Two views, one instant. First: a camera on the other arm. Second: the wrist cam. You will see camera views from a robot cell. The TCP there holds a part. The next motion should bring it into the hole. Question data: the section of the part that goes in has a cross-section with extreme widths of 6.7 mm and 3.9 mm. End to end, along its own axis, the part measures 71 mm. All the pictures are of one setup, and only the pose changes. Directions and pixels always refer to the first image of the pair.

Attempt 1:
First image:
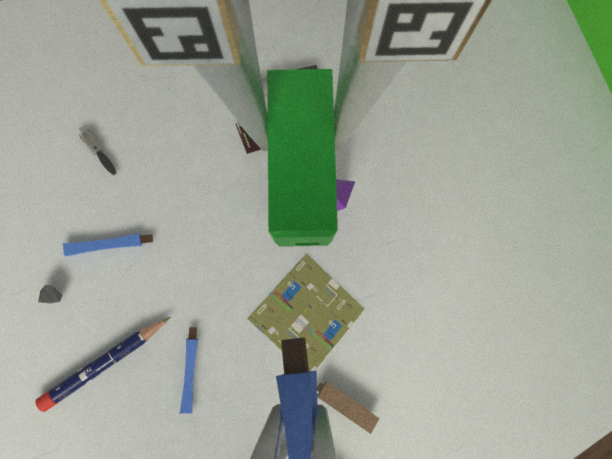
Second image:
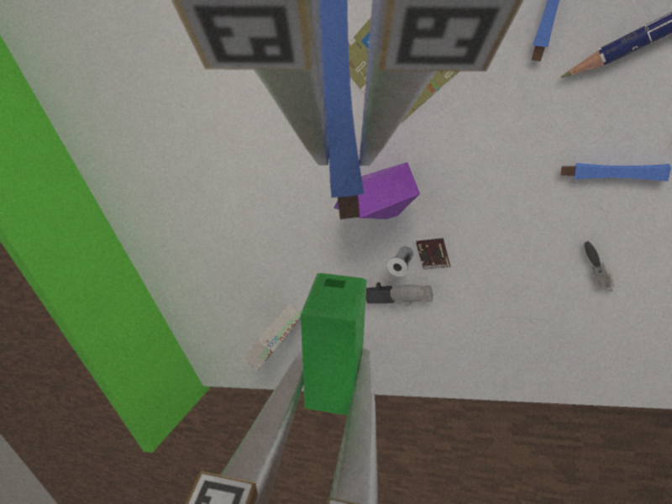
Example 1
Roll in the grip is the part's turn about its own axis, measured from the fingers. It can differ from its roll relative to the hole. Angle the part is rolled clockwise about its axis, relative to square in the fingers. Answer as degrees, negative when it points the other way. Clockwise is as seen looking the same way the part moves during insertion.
-5

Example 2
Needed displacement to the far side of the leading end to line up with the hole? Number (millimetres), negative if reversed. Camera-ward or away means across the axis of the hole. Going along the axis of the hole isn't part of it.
1

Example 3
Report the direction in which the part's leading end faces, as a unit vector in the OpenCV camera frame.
[-0.11, -0.95, 0.28]

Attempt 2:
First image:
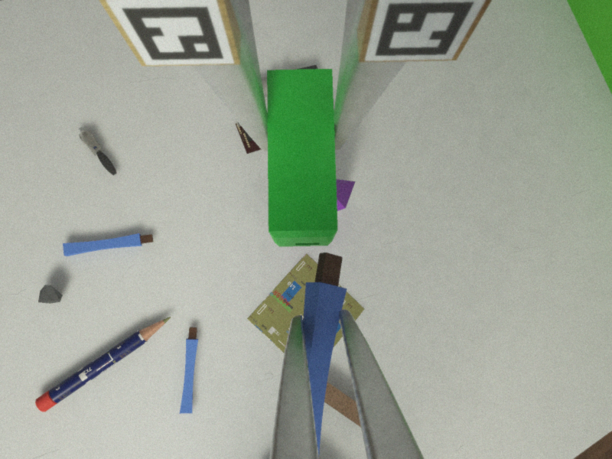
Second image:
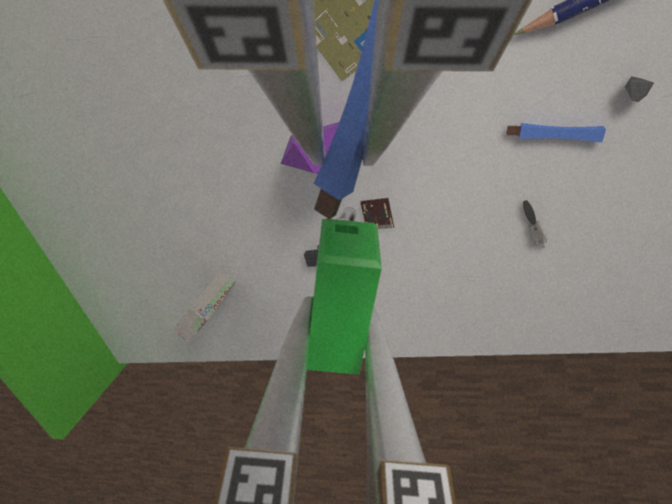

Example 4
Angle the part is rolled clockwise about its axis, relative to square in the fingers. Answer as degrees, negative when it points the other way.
32

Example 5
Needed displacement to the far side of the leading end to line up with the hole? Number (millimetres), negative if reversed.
-4

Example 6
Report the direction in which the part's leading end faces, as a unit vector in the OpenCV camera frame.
[0.17, -0.96, 0.22]

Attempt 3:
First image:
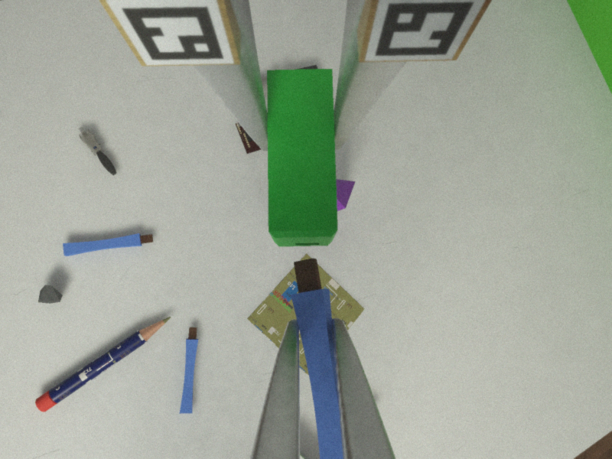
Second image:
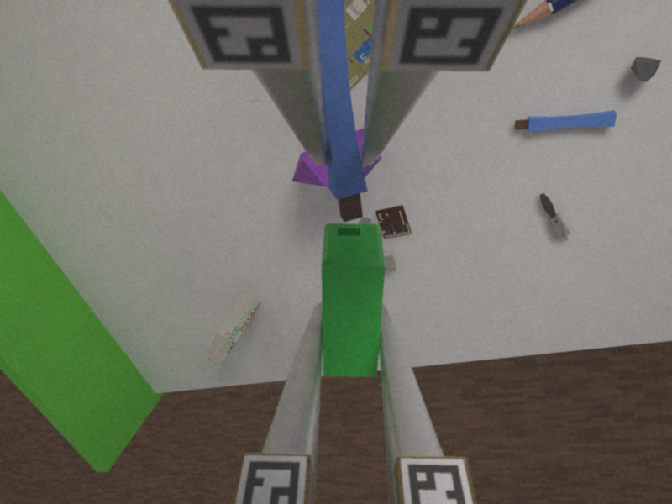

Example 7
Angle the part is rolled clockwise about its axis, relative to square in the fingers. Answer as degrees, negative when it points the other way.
-17

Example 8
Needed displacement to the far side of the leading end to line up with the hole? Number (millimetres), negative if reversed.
-1

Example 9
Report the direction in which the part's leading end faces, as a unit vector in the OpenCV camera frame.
[-0.16, -0.97, 0.18]

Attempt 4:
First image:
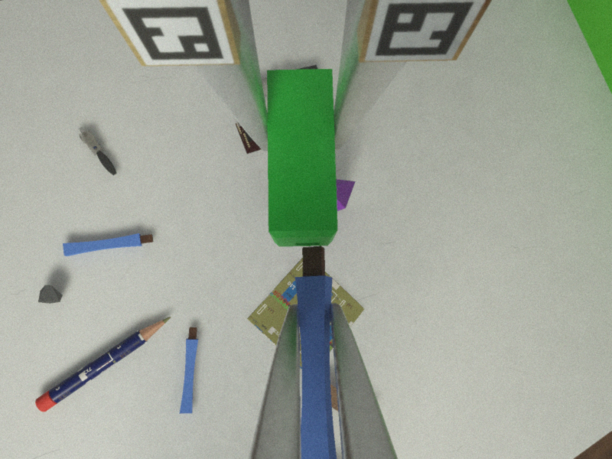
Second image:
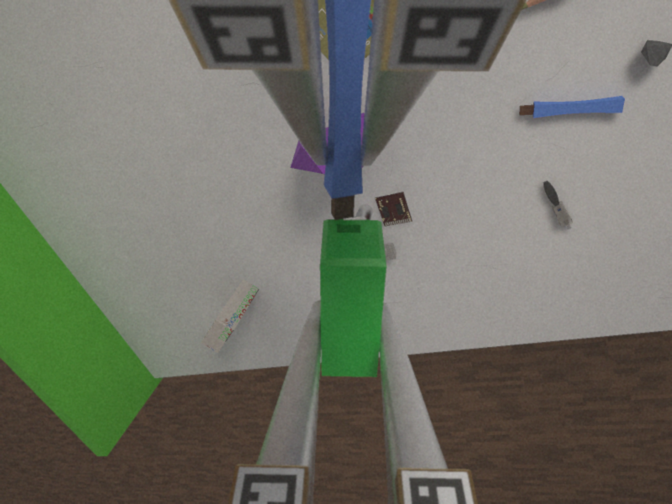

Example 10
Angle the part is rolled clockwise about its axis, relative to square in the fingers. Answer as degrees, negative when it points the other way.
-19

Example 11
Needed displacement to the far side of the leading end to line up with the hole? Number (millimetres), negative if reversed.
-7

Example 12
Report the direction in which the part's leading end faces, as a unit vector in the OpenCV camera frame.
[-0.02, -0.98, 0.20]
